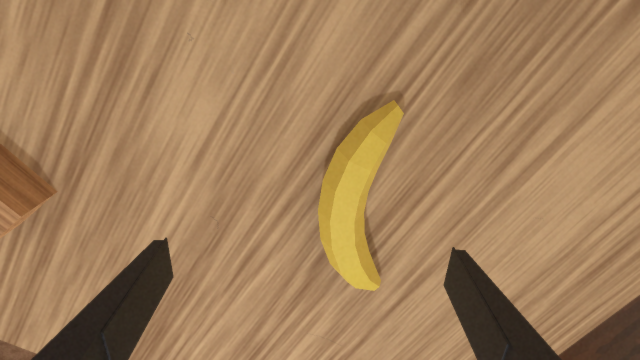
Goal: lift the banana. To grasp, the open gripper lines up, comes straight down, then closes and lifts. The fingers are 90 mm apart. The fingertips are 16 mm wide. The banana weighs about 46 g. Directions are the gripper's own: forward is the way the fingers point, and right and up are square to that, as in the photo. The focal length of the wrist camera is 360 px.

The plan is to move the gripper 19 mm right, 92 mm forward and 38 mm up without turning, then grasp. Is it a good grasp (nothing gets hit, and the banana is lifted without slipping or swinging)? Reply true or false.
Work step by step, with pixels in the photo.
Open fingertips: (264, 86) and (439, 94)
Their height above the table: 9 mm
Way in: clear.
Between the pads: nothing. They close 1 mm to the side of it.
Answer: false

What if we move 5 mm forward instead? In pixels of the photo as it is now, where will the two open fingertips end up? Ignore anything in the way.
(175, 249) and (443, 257)

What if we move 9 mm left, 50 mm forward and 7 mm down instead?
(194, 201) and (390, 208)
